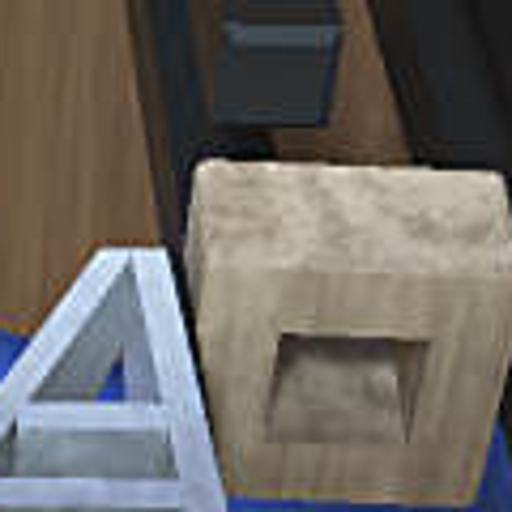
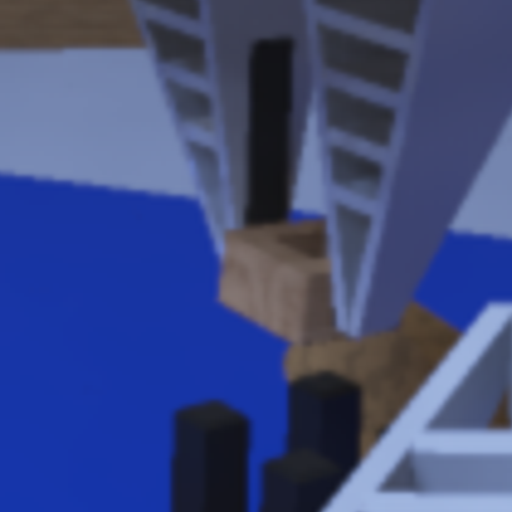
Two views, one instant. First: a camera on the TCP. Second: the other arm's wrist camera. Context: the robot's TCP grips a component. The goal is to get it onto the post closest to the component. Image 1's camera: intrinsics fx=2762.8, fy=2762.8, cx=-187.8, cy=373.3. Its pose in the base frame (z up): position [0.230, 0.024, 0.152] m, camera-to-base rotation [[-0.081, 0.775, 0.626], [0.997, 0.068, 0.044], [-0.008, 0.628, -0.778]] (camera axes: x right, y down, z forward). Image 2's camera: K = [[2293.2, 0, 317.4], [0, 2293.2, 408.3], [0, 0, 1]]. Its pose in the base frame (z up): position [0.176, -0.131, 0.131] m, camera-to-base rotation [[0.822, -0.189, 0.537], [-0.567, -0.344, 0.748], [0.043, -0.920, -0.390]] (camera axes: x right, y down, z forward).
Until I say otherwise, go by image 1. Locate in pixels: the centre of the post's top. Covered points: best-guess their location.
(278, 84)
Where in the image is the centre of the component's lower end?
(329, 279)
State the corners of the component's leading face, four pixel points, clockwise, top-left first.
(196, 155), (505, 168), (453, 394), (165, 382)
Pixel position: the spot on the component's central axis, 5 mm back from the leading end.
(338, 348)
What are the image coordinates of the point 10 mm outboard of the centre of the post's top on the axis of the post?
(303, 193)
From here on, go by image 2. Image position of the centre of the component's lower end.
(309, 315)
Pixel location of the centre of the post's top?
(302, 460)
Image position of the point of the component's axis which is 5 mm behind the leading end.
(314, 271)
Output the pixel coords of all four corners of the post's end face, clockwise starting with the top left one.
(270, 458), (306, 448), (334, 463), (298, 474)
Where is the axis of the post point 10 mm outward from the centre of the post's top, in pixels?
(306, 375)
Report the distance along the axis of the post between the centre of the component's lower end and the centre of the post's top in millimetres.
16.6 mm
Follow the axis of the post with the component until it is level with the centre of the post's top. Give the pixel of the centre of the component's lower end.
(302, 458)
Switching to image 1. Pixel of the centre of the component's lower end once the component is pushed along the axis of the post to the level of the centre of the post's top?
(286, 90)
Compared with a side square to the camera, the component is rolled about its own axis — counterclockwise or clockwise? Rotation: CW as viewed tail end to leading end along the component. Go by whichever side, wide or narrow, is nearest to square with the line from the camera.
Clockwise
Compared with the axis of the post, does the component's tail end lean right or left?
Left
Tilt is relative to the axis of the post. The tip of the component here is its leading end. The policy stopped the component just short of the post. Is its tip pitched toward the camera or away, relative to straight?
Its tip is pitched toward the camera.
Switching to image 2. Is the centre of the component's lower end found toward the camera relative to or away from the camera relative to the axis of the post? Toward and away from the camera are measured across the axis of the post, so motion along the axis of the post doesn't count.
Away
